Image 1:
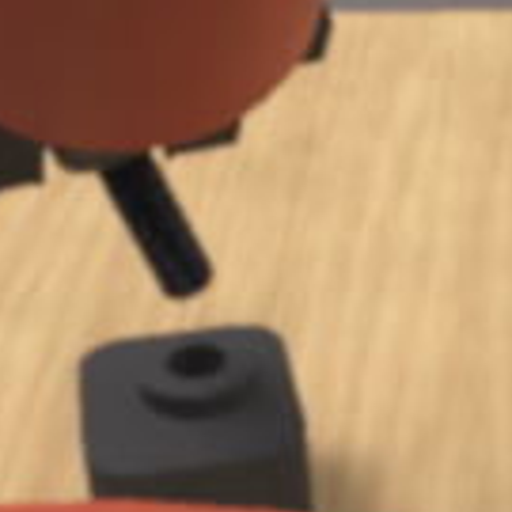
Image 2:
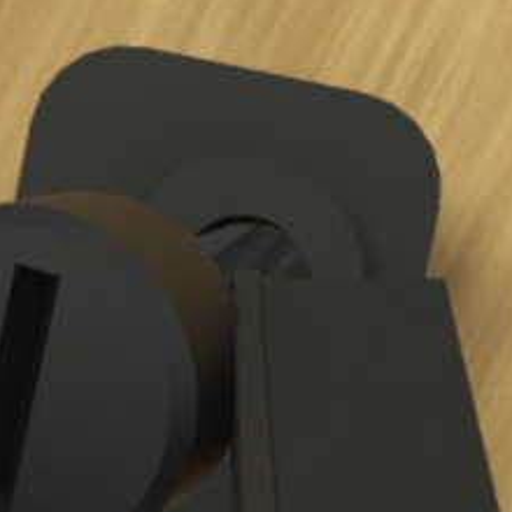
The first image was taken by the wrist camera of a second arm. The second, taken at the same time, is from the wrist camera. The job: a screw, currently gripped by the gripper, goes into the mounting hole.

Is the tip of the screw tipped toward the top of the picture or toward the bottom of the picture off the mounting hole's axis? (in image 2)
Up
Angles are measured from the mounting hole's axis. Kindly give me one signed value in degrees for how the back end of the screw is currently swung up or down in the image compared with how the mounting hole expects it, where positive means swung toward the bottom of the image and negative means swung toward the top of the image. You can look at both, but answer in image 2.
+4°
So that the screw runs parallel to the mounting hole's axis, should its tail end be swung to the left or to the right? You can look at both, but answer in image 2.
Right
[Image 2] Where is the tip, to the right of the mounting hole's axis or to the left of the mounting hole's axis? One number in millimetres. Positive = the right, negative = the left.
0.5
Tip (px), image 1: (189, 281)
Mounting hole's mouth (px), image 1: (196, 360)
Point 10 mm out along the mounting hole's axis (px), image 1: (191, 319)
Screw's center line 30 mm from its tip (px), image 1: (128, 171)
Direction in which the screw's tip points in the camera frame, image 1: [0.30, 0.75, 0.59]
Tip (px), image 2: (255, 285)
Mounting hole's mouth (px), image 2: (241, 277)
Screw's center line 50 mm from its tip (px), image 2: (19, 389)
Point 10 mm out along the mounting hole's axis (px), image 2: (245, 282)
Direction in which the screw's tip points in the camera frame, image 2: [0.30, -0.11, 0.95]
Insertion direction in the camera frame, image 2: [-0.04, -0.03, 1.00]
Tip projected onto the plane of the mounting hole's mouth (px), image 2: (246, 276)
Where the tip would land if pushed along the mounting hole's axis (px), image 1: (198, 359)
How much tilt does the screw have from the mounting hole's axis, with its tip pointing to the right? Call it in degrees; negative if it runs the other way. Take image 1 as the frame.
18
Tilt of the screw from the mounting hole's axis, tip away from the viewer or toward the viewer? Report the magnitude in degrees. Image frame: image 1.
Away, 9°
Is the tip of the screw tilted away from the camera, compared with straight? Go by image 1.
Yes
